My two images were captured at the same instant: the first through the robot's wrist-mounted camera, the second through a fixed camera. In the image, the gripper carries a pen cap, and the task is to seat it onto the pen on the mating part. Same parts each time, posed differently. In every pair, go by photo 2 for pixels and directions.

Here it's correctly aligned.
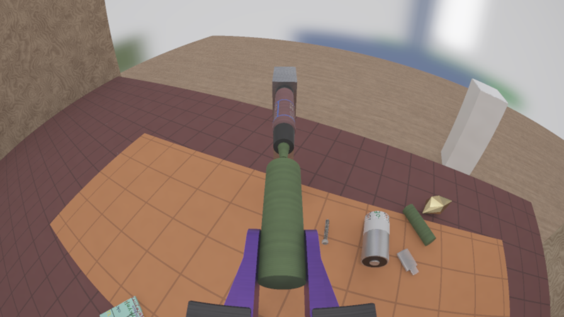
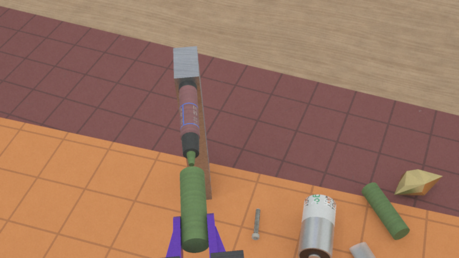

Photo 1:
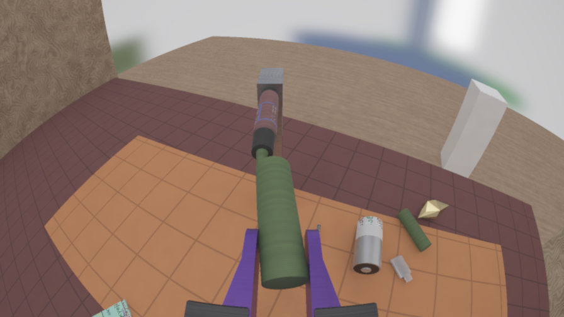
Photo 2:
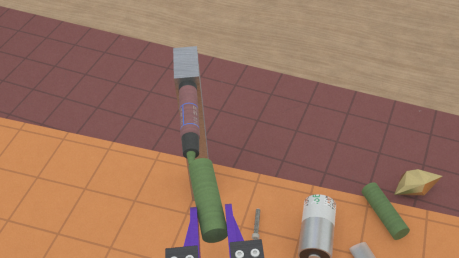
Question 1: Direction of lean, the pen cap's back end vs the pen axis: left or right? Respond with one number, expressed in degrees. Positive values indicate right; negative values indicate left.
+7
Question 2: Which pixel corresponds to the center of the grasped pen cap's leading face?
x=200, y=165
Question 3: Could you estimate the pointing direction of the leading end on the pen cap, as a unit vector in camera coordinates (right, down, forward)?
[-0.20, -0.73, 0.65]

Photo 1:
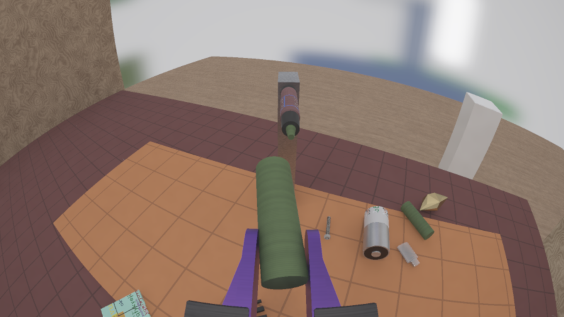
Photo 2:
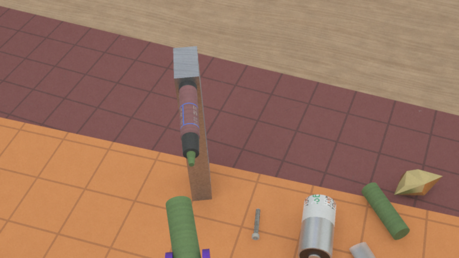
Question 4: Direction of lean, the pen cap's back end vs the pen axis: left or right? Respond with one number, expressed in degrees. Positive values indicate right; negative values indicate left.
+6
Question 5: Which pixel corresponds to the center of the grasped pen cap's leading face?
x=178, y=202
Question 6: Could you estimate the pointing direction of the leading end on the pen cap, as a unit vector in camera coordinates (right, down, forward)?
[-0.19, -0.79, 0.59]
